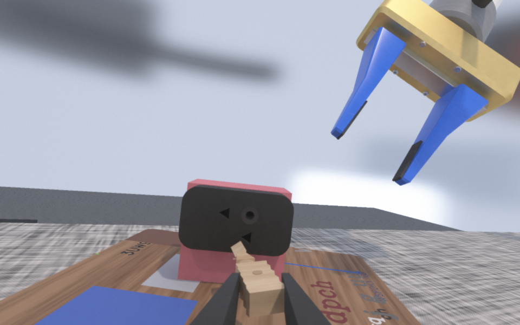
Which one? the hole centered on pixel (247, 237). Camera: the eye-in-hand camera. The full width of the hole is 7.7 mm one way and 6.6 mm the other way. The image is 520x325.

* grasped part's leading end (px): (237, 246)
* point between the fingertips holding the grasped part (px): (260, 280)
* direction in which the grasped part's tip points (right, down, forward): [-0.27, -0.05, 0.96]
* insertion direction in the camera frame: [-0.06, -0.02, 1.00]
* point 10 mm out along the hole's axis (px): (247, 242)
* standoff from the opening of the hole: 10 mm
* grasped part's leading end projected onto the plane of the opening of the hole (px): (237, 241)

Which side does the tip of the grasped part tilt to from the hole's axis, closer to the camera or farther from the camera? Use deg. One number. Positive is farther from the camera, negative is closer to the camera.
-1.7

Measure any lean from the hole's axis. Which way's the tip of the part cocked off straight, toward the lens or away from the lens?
Toward

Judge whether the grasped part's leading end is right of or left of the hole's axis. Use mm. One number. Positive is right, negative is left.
-7

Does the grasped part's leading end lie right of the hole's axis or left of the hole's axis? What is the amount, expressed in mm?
7 mm left

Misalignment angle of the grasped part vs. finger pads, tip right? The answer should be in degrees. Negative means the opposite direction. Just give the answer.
-15.4

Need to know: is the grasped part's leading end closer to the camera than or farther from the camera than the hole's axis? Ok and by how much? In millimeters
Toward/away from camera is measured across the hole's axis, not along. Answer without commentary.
3 mm farther

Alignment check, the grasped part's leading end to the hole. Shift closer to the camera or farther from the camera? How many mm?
3 mm closer
